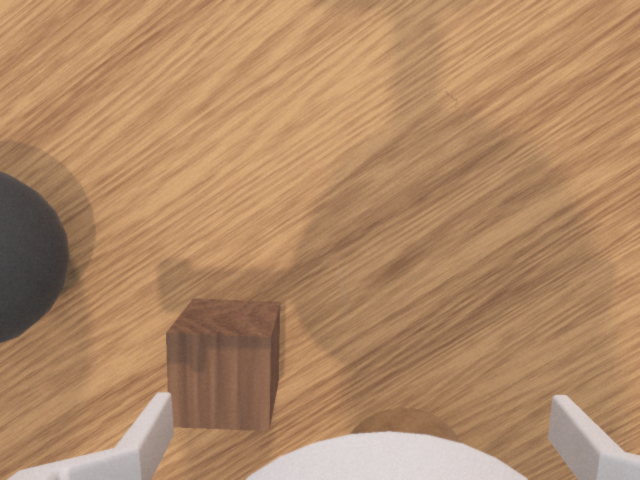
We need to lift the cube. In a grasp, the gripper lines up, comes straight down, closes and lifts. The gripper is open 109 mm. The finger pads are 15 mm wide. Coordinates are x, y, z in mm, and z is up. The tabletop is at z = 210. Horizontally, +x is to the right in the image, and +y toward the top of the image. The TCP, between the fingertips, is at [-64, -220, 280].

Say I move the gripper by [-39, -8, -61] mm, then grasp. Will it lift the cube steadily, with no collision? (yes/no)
yes

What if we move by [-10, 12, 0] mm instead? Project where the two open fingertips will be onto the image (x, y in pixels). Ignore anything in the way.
[134, 376] and [518, 378]

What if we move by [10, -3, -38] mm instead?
[232, 366] and [532, 368]

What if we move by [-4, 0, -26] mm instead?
[184, 373] and [506, 375]
